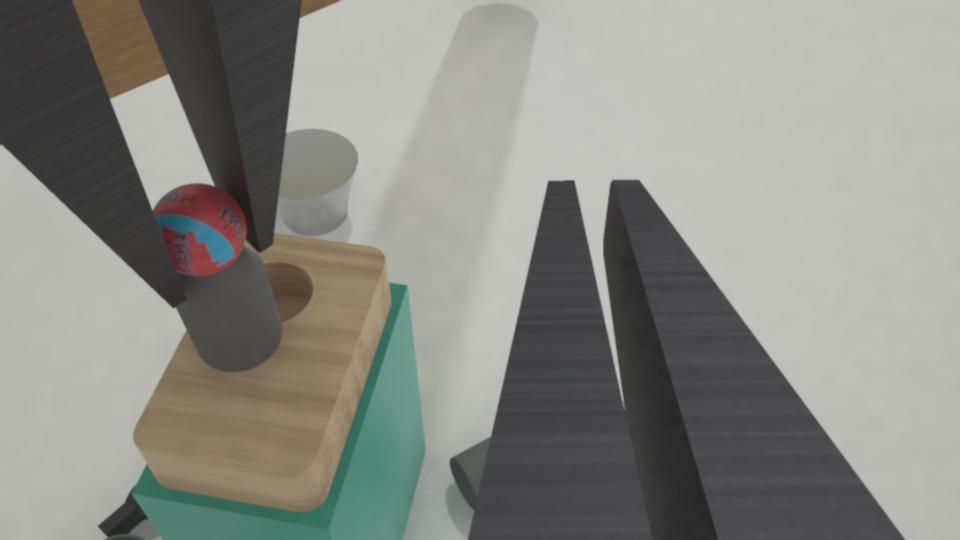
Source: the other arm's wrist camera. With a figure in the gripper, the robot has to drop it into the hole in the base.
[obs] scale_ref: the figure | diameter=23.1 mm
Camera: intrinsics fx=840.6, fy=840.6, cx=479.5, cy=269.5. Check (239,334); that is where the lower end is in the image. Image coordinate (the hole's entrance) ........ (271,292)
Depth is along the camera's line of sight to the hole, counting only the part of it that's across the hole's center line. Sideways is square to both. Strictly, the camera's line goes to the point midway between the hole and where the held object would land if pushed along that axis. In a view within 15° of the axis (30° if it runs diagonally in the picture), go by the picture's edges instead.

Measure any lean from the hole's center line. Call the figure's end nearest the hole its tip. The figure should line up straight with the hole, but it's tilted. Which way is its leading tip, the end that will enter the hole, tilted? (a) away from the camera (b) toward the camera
a
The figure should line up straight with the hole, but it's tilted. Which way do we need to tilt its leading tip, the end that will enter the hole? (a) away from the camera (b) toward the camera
b
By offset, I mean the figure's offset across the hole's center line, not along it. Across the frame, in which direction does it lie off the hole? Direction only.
left
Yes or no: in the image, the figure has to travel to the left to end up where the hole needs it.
No
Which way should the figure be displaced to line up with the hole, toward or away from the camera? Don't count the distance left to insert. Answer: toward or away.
away
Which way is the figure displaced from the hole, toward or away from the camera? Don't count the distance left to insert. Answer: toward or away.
toward
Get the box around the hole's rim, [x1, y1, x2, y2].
[229, 262, 312, 325]
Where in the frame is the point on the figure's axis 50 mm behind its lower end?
(195,220)
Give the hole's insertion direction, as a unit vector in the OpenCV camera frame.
[0.01, 0.66, 0.75]
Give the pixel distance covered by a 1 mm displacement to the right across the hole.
3.6
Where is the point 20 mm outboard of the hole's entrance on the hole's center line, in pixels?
(257,244)
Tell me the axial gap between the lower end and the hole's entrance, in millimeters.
2 mm
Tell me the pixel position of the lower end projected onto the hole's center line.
(270,288)
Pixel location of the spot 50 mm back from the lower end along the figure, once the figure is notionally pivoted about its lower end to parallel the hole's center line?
(190,200)
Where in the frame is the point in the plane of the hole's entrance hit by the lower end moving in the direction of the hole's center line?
(240,339)
